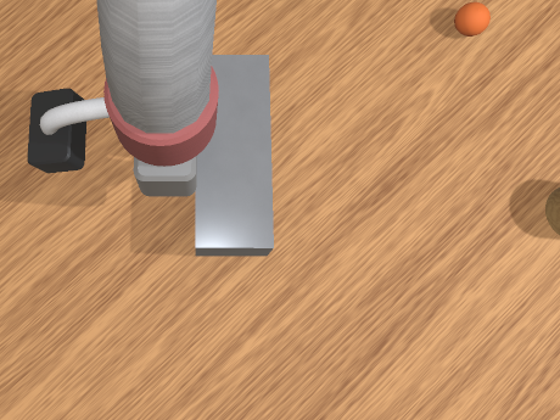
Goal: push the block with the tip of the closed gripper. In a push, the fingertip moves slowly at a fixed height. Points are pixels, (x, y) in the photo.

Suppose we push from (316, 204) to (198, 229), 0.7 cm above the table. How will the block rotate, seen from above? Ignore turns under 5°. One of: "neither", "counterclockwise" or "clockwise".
clockwise
